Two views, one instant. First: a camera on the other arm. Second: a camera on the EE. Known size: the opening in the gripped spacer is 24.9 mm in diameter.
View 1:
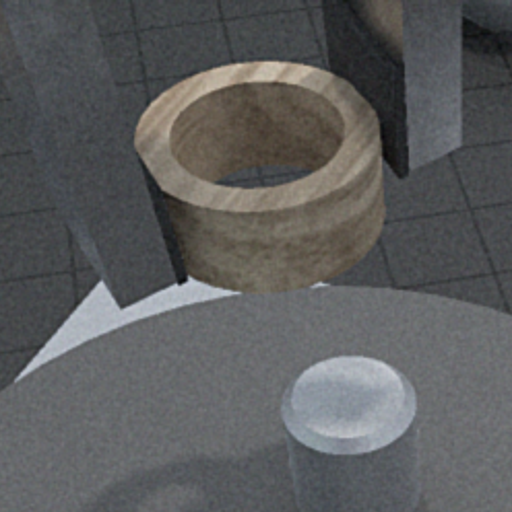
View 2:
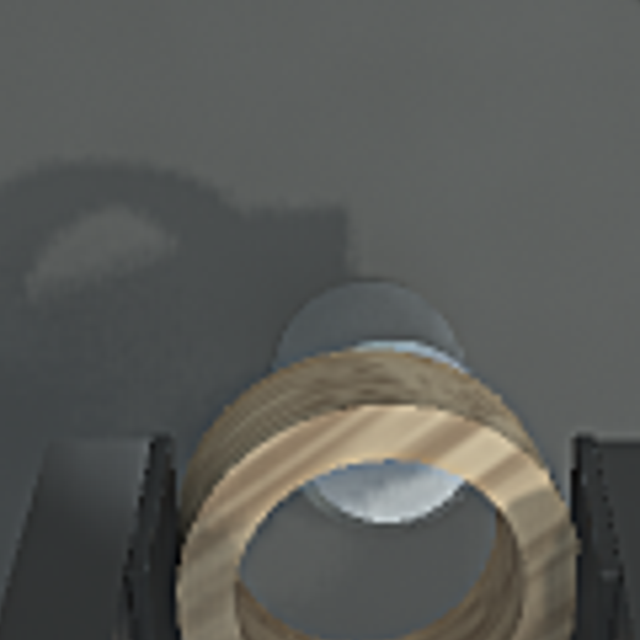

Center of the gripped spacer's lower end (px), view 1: (269, 216)
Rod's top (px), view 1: (347, 396)
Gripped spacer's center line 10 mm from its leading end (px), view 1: (261, 160)
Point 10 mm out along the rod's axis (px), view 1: (343, 353)
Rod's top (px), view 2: (390, 444)
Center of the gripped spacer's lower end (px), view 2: (363, 525)
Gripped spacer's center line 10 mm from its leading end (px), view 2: (375, 571)
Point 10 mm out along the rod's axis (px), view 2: (401, 478)
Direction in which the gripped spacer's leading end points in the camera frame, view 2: [-0.11, -0.24, 0.96]
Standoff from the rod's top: 3.6 cm
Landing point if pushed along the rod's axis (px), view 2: (330, 392)
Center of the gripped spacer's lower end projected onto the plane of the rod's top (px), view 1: (295, 387)
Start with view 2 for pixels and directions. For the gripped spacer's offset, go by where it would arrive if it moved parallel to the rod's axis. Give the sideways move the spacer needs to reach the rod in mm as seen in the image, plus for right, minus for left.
+5 mm
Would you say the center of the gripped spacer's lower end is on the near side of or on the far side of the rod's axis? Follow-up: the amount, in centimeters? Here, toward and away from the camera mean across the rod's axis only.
Near side, 0.8 cm
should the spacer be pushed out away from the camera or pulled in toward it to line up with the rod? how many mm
pushed out away from the camera, 8 mm
